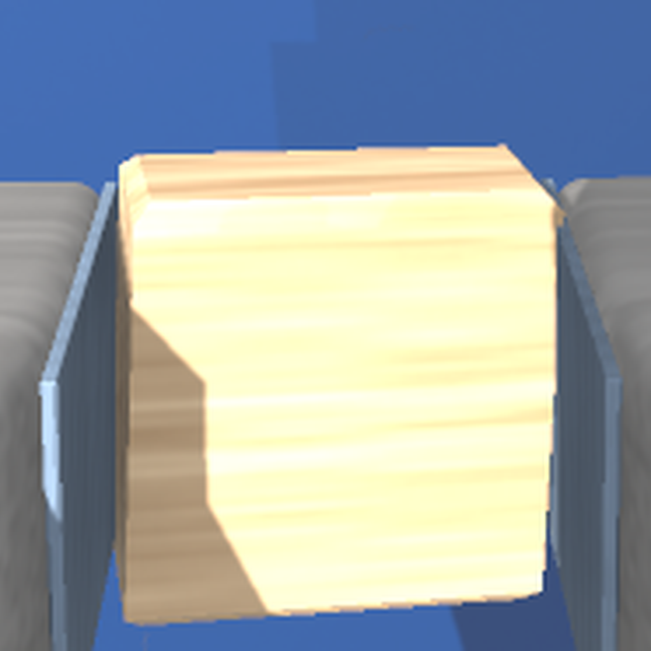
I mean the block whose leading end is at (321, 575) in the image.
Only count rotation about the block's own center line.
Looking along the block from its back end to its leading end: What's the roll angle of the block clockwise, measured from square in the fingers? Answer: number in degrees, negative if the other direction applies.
-10.9
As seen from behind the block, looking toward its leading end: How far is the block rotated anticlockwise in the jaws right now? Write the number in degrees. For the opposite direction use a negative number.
+10.9
